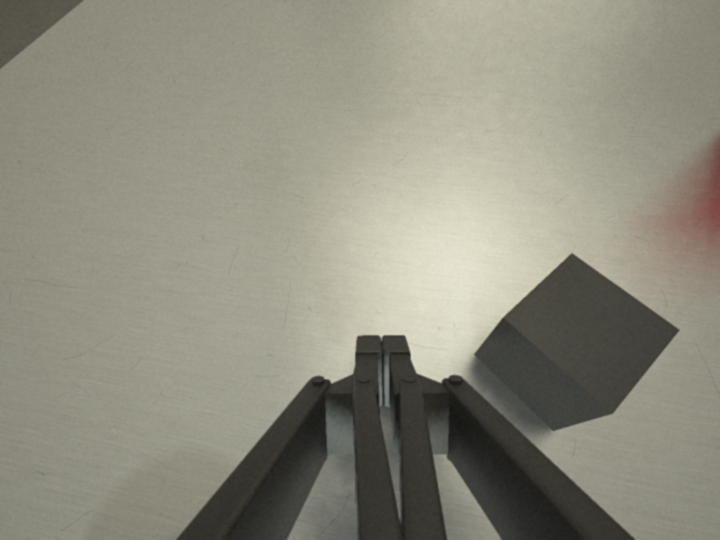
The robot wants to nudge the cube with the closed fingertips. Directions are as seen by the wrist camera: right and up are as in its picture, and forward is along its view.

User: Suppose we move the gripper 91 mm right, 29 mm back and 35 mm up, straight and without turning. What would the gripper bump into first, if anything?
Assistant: The cube

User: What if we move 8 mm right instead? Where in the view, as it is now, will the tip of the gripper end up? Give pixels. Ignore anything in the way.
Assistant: [399, 360]

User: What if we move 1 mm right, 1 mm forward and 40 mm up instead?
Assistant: [383, 272]
